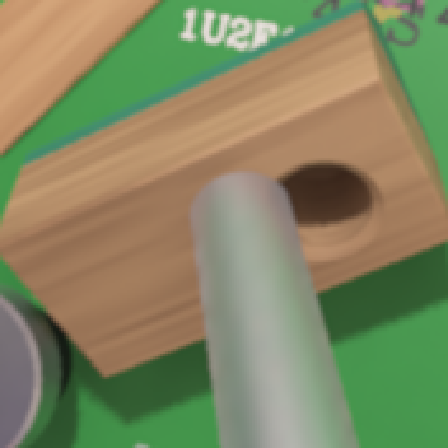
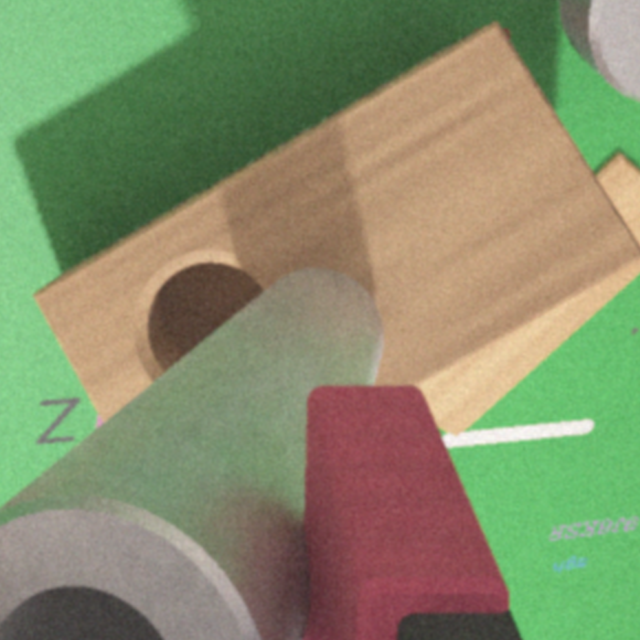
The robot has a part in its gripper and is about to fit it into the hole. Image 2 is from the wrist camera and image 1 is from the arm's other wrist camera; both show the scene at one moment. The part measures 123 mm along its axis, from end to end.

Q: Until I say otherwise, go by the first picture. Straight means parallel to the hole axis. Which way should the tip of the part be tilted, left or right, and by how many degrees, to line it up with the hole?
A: Right, 8 degrees

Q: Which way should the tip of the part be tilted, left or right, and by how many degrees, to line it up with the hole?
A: Right, 8 degrees

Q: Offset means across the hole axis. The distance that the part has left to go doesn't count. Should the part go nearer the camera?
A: No

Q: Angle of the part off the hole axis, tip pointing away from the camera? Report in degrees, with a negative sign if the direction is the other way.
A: -1
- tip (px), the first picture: [240, 213]
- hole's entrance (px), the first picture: [323, 212]
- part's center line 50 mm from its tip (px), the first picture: [284, 423]
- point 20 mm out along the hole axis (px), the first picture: [329, 281]
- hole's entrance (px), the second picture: [211, 329]
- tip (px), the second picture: [318, 333]
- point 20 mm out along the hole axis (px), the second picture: [205, 353]
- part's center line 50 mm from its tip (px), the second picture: [273, 401]
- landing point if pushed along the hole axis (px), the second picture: [317, 331]
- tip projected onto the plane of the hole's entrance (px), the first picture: [240, 209]

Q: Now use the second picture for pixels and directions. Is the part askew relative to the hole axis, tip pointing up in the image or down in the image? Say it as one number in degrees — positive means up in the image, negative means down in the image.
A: -1

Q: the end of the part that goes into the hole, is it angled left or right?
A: right

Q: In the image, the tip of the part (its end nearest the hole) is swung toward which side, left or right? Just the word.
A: right
